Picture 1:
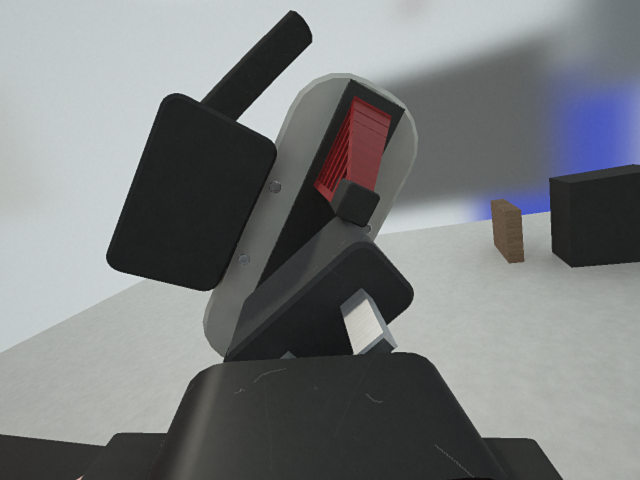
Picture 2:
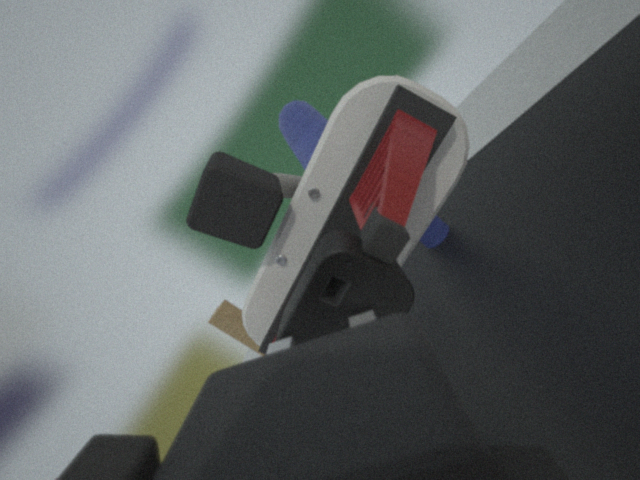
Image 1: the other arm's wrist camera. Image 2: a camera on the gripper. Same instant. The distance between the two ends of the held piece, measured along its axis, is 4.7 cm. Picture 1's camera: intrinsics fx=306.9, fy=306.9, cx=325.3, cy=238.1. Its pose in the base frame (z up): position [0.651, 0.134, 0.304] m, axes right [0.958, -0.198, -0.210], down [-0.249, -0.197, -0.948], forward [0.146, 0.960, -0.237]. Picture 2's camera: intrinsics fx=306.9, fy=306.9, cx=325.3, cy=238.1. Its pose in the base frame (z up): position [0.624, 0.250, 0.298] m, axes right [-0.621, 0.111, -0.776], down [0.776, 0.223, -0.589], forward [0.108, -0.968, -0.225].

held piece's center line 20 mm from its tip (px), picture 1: [318, 327]
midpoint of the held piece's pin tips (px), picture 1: [328, 393]
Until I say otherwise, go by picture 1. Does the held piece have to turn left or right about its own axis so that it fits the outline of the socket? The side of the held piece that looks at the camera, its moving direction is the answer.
right
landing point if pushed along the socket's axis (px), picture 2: [322, 328]
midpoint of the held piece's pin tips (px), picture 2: [322, 332]
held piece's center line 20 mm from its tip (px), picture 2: [321, 390]
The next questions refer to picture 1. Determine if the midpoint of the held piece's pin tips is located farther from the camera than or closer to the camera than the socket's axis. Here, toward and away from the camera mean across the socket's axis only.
farther
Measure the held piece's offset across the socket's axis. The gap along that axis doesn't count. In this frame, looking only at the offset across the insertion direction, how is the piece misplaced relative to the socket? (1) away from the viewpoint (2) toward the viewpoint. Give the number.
1
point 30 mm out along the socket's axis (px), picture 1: [316, 302]
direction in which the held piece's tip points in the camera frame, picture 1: [0.10, 0.28, -0.95]
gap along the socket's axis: 2 mm
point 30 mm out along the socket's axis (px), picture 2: [308, 420]
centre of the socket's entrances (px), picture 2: [315, 324]
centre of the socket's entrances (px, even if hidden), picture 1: [329, 391]
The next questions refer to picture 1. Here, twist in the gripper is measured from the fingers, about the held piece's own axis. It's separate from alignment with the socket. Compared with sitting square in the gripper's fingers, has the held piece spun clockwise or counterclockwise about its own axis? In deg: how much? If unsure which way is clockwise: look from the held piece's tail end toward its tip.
22 degrees counterclockwise
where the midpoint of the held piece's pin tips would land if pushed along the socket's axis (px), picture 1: [329, 402]
